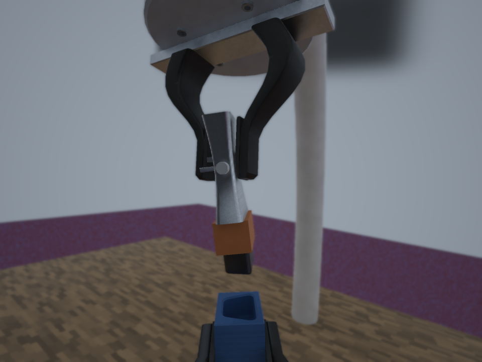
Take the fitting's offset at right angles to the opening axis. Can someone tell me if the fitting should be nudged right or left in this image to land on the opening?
It should be nudged left.
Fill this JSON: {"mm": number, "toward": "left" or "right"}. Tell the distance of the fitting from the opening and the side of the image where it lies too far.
{"mm": 1.0, "toward": "right"}
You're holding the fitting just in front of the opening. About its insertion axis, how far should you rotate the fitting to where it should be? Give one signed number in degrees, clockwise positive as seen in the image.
-7°
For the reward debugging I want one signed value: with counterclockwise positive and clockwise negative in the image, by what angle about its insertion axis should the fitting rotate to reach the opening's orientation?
7°
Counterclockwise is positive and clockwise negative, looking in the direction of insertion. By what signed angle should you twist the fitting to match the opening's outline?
+7°
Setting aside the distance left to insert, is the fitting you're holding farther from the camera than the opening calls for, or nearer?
Farther
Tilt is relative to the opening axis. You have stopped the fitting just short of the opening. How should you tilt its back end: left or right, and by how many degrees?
Right, 5°
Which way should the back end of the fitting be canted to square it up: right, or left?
It should be canted right.
